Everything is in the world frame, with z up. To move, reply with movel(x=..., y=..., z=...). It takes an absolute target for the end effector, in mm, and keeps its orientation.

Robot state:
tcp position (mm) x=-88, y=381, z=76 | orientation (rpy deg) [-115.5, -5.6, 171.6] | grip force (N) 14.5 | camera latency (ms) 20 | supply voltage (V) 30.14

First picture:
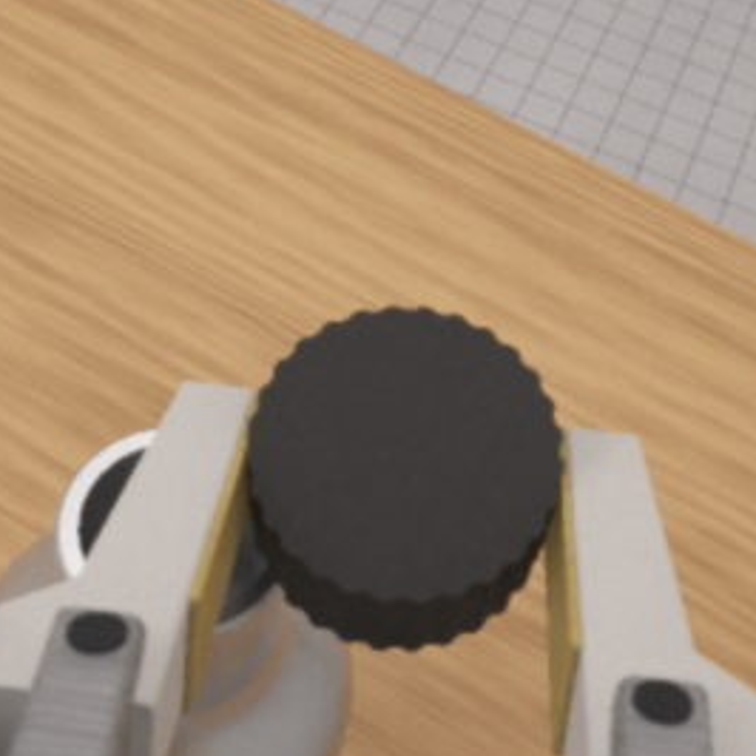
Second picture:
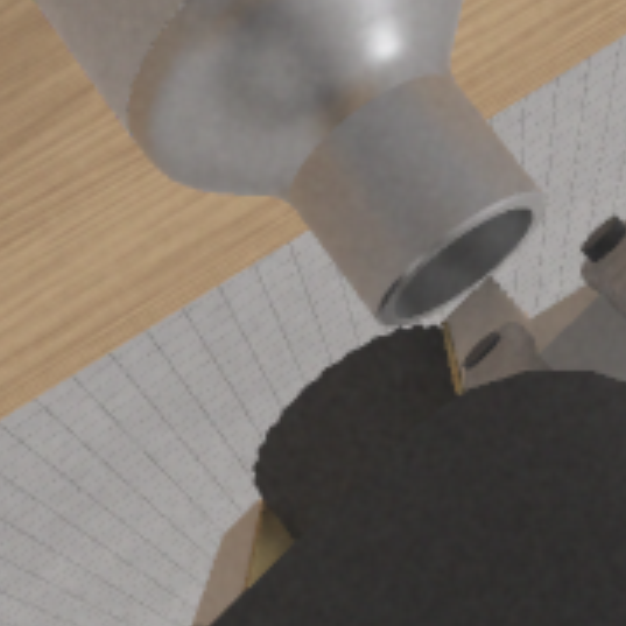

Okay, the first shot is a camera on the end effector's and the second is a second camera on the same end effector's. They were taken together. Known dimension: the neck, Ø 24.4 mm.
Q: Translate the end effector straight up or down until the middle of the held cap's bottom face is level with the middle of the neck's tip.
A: movel(x=-88, y=381, z=71)
